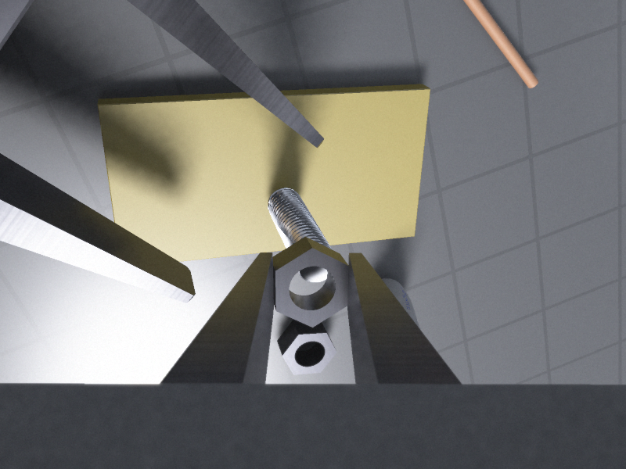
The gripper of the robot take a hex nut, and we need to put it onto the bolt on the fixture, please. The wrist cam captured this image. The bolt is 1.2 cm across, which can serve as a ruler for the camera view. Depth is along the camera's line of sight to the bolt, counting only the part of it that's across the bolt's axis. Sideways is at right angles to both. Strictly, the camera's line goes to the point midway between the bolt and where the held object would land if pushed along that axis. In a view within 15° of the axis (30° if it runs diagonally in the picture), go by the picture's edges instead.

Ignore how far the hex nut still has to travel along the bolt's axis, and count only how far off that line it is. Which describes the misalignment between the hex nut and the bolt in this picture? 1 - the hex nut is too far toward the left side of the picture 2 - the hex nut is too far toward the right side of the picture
1
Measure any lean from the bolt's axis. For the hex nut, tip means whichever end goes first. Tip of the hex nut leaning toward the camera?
No
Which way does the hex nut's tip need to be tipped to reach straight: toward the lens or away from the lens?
Toward the lens, by 10.4°.
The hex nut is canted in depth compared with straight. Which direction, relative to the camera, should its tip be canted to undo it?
Toward the camera
